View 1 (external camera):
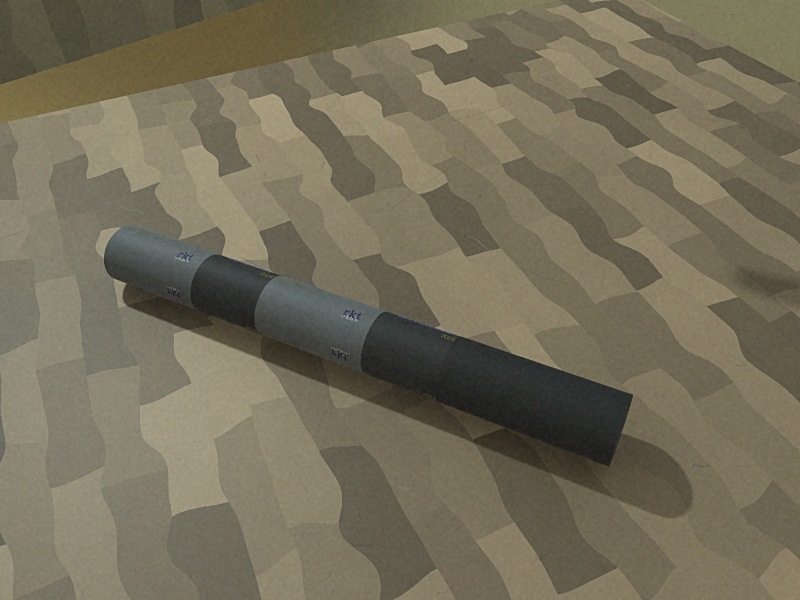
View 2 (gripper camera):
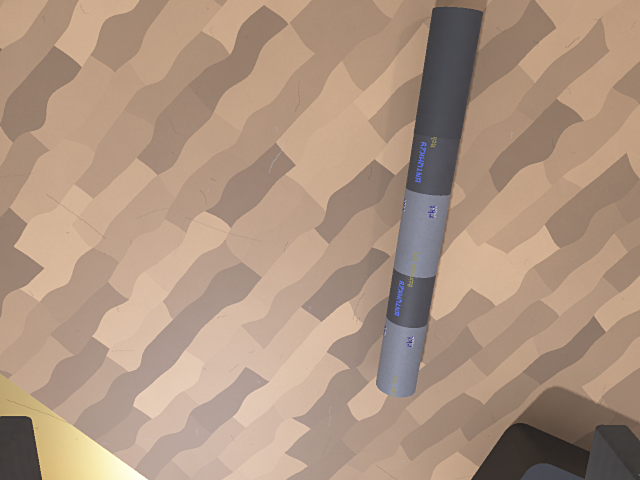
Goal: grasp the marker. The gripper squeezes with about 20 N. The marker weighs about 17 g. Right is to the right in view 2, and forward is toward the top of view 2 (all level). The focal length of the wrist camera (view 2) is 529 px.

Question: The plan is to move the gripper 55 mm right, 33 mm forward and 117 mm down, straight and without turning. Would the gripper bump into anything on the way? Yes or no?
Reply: Yes

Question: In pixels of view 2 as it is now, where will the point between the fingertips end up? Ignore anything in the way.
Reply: (459, 172)

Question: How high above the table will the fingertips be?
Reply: -7 mm

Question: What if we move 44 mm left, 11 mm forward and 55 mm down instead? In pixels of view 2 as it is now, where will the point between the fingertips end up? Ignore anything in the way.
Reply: (159, 291)

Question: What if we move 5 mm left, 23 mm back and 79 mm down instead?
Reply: (301, 352)

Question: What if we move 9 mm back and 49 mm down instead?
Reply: (315, 360)
